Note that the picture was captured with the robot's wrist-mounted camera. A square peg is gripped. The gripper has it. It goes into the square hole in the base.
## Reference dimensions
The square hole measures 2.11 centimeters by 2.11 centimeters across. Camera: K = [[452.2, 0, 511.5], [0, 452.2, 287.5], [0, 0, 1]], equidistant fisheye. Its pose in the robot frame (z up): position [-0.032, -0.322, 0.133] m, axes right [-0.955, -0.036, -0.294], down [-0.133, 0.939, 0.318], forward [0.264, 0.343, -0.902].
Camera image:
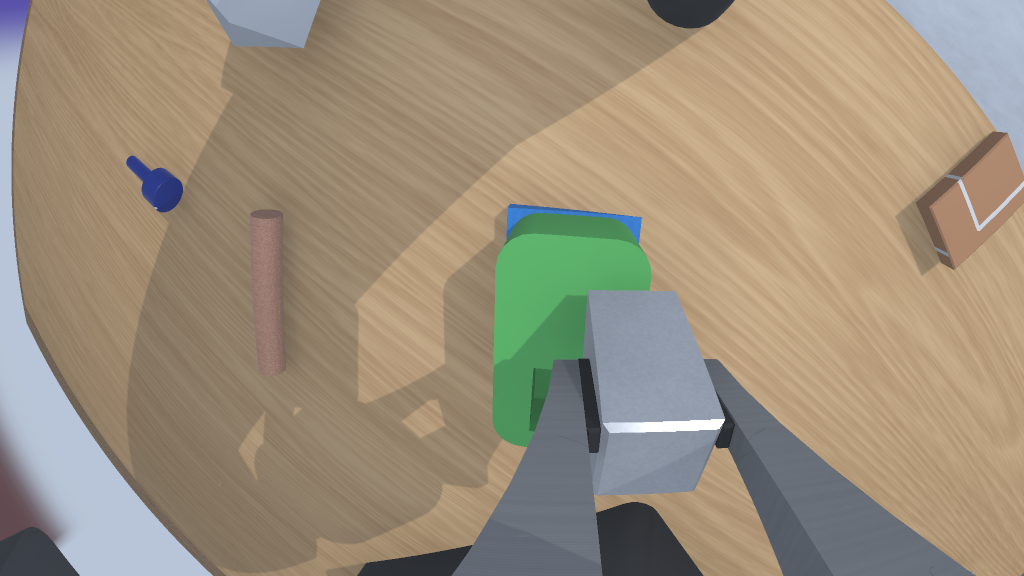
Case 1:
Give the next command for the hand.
Tilt the square peg's rear end 12° nearer to the camera, pivoting on its tip. Twist it 3° clockwise, as seen from its rear end. Move the square peg 16.8 mm to the left and 23.8 mm further from the camera. Then push it straight in.
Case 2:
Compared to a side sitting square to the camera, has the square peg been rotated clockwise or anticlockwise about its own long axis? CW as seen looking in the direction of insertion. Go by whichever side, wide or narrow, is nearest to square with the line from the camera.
Clockwise
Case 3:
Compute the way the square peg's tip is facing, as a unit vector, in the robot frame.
[0.22, -0.20, -0.95]
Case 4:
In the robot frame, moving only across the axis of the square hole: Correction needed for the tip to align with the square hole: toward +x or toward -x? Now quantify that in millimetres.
+x, 11.3 mm
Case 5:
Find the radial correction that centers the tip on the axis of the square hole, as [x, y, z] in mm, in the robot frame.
[11.3, 26.8, 2.1]
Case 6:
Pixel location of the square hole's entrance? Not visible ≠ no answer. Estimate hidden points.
(569, 404)
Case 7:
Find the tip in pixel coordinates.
(627, 324)
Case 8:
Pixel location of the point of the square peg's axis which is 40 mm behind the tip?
(653, 458)
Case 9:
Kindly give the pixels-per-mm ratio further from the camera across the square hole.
3.0
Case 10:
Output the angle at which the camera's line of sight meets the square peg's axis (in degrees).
37°
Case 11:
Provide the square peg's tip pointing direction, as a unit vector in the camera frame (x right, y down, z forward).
[0.08, -0.52, 0.85]
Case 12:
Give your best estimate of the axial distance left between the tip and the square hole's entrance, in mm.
4.0 mm
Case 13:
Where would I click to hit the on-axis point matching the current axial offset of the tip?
(569, 412)
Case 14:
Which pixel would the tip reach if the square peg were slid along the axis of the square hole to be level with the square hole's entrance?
(625, 317)
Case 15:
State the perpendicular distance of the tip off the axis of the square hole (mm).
29.2 mm
